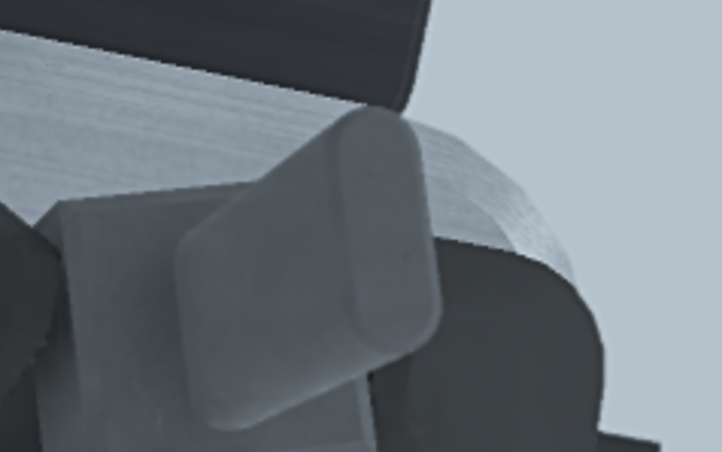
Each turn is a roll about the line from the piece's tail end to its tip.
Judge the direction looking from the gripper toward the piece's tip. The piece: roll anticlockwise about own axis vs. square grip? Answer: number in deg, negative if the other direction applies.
-16.9
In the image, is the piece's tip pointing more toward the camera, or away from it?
toward
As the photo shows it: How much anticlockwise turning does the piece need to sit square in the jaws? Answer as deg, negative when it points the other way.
-16.9
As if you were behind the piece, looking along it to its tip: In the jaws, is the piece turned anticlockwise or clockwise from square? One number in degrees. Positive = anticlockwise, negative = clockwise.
-16.9
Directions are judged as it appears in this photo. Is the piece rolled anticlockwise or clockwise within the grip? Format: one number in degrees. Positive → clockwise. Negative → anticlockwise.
-16.9
